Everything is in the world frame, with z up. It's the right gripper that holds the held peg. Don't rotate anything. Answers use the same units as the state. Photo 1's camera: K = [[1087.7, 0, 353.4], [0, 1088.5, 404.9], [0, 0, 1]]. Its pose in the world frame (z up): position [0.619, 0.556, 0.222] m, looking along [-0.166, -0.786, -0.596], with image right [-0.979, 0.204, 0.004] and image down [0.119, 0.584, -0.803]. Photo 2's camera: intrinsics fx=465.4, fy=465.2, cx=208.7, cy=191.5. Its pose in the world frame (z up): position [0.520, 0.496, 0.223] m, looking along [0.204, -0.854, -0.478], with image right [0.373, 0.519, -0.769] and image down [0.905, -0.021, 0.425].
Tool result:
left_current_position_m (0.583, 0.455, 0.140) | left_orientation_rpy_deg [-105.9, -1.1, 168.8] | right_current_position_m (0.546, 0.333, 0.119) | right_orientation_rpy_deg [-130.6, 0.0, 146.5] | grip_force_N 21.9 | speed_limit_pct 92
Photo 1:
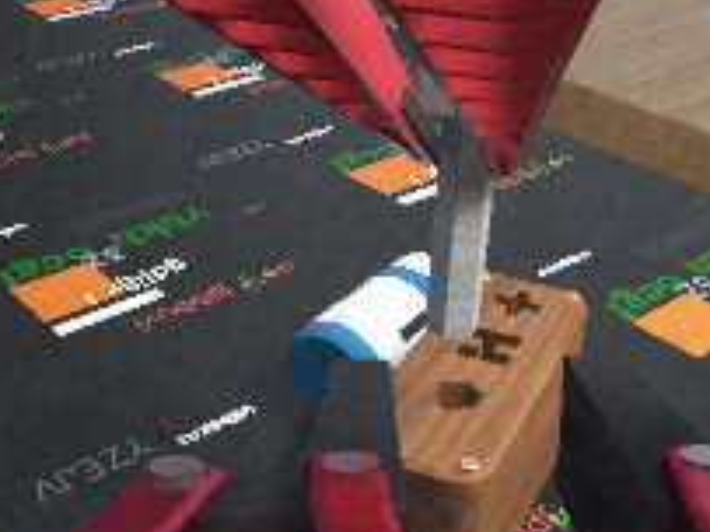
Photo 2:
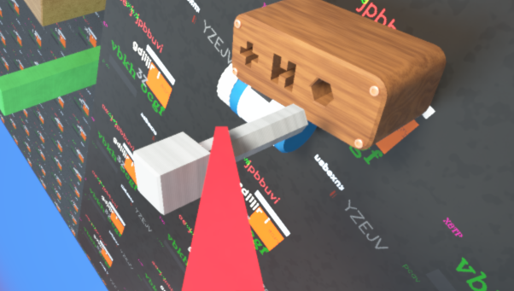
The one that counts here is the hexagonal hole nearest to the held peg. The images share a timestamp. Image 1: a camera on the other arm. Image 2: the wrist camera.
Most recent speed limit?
92%

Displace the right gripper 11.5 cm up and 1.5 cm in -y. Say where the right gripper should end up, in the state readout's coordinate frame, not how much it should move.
(0.546, 0.318, 0.234)
